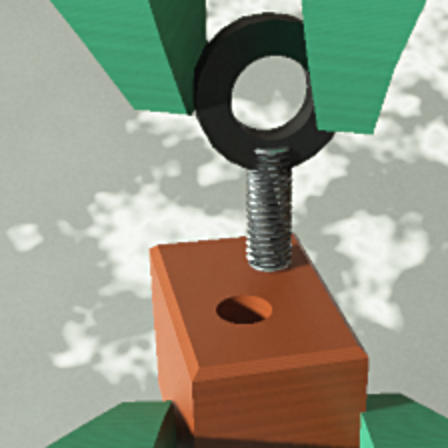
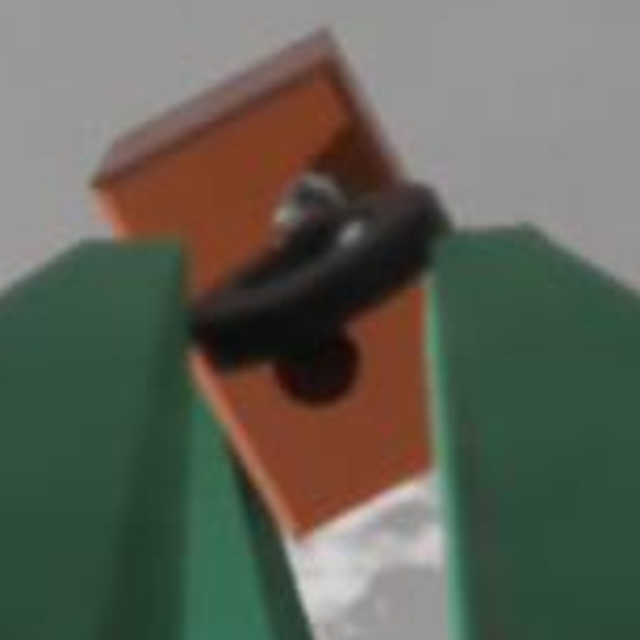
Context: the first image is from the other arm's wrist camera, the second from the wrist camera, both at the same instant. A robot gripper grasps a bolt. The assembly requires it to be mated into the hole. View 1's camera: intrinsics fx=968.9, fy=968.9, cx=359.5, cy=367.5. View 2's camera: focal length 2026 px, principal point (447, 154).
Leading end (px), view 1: (269, 262)
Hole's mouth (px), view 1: (244, 309)
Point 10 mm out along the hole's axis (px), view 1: (242, 197)
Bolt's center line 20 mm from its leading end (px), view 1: (270, 32)
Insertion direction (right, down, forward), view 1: [-0.06, 0.82, 0.56]
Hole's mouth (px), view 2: (316, 364)
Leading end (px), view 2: (317, 208)
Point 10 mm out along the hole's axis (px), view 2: (317, 420)
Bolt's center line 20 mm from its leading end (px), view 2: (319, 299)
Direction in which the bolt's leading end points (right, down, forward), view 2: [-0.07, -0.16, 0.98]
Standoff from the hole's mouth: 0.2 mm
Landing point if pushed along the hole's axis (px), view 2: (317, 207)
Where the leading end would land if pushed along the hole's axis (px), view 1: (269, 263)

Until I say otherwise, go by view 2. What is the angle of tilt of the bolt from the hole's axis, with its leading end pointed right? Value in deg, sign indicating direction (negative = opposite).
0

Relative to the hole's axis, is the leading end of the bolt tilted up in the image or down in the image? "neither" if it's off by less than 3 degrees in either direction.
neither

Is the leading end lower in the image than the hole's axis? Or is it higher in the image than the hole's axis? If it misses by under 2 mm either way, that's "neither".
Higher

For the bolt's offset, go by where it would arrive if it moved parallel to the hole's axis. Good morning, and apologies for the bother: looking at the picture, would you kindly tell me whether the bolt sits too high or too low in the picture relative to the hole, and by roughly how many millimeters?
Too high, by 8.1 mm

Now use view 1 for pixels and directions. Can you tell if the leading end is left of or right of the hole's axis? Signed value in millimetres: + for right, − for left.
2.2

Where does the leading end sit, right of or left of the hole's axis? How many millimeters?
Right, 2.2 mm
